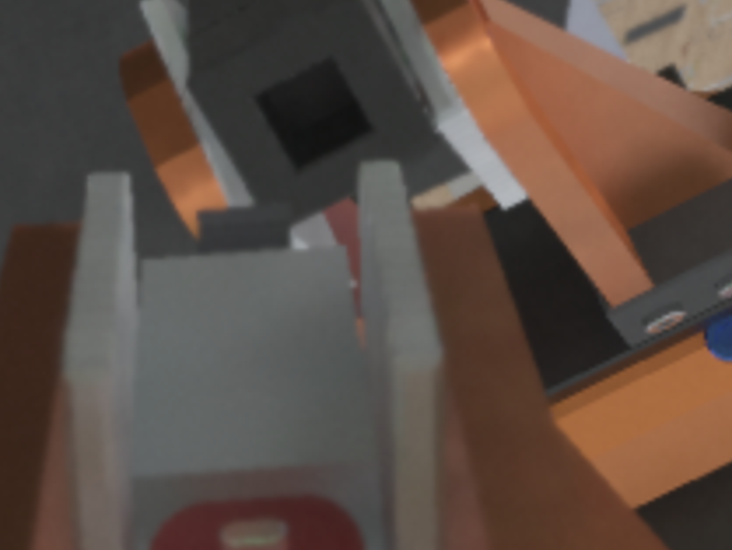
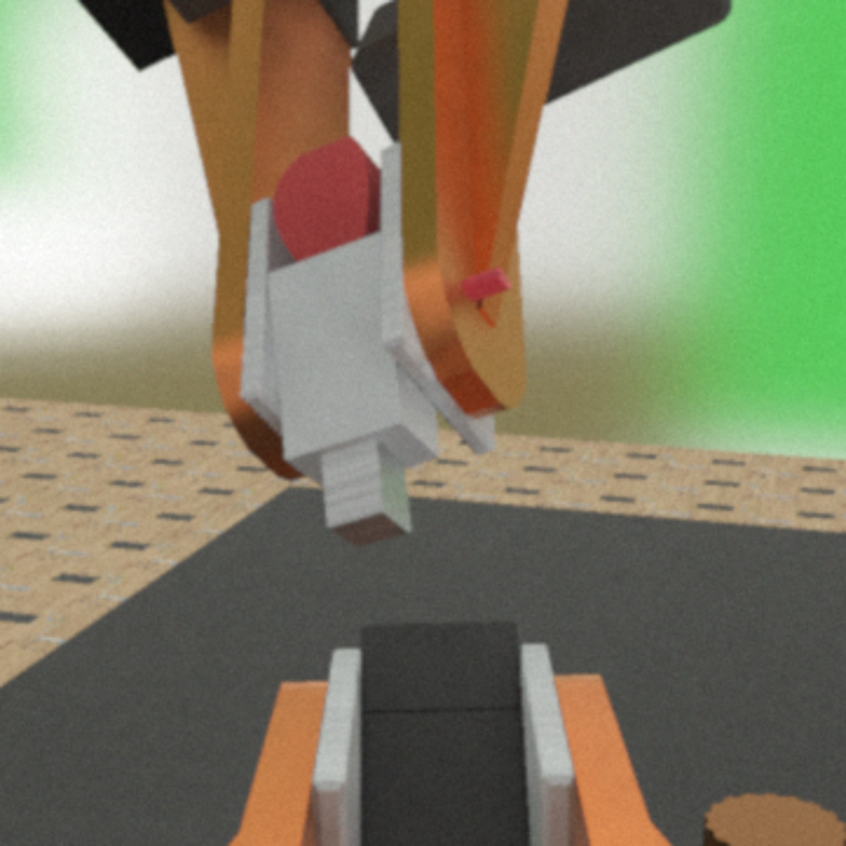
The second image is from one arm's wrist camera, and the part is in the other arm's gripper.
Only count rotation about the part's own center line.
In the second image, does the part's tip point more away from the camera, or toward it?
toward
